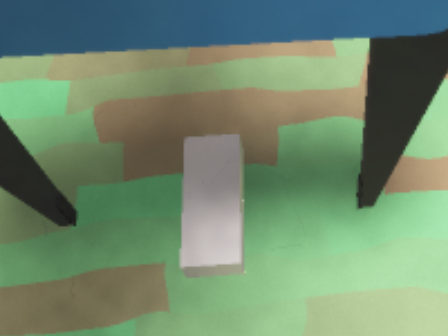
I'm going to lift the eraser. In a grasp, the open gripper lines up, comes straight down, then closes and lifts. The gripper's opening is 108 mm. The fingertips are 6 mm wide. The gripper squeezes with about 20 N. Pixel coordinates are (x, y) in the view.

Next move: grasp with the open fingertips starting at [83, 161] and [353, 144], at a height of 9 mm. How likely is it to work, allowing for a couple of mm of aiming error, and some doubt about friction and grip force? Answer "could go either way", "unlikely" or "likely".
could go either way
